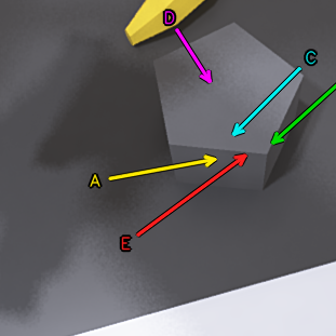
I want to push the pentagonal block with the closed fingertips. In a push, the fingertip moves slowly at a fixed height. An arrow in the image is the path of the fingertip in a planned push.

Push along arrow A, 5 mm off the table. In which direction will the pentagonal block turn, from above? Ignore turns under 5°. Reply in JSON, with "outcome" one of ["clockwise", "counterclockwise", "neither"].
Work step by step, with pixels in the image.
The push goes from (110, 178) to (214, 159).
In the image, it goes mostly right.
The center of mass is at (225, 112). Projected to the push's height, it's at (225, 128).
The push's line passes below the center of mass.
Pushing right, below the center of mass, turns it counterclockwise.
Answer: {"outcome": "counterclockwise"}
